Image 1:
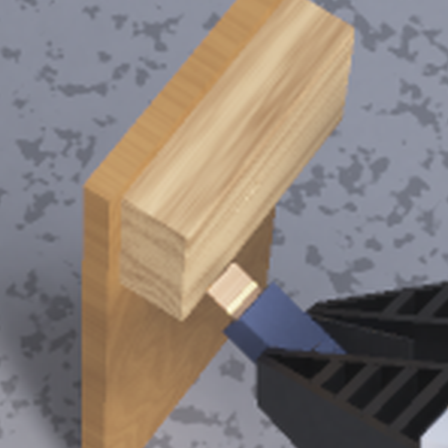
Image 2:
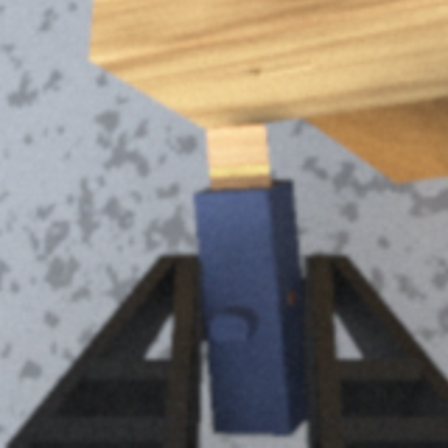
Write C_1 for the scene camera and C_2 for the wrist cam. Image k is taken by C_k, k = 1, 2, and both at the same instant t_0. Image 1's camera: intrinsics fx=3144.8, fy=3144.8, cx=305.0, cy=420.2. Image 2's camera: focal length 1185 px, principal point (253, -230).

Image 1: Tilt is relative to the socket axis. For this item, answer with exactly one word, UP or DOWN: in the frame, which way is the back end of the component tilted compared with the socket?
DOWN

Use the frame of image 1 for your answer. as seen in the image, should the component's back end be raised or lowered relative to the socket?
it should be raised.

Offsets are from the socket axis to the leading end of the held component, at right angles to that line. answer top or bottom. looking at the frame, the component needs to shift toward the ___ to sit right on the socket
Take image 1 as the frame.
top

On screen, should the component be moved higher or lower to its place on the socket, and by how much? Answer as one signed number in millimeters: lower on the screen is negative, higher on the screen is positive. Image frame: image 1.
+12.6 mm

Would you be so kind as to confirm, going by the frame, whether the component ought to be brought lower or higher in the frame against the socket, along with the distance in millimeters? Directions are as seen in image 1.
Higher, 12.6 mm

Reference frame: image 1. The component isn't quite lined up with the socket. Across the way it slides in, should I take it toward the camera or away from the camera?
toward

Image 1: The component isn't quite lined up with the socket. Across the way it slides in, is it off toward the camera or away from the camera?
away

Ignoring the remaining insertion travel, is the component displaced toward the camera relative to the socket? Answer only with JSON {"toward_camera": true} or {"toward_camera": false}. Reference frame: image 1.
{"toward_camera": false}

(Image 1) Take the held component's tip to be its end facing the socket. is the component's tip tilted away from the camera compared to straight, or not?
no

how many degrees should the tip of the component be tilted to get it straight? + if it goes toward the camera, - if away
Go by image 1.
-18°
